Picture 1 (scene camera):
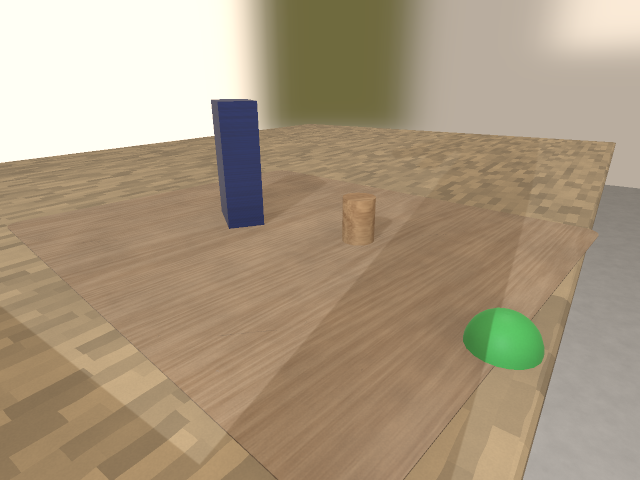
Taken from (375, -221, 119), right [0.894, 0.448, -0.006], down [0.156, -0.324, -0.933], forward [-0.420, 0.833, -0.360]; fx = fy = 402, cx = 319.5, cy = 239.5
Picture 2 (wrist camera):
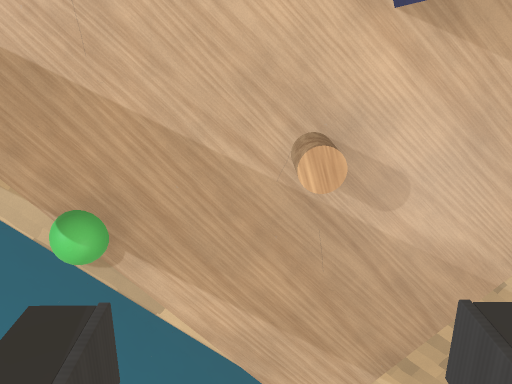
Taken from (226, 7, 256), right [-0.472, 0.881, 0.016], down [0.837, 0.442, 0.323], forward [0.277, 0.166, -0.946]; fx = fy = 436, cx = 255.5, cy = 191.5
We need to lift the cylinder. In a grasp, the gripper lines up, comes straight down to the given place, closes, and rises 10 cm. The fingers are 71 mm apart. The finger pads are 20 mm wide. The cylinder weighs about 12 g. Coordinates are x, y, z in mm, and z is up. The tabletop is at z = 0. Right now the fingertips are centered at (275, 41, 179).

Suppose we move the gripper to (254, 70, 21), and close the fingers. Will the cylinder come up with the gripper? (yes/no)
yes

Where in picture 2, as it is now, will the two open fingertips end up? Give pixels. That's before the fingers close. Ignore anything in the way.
(262, 148) and (390, 148)
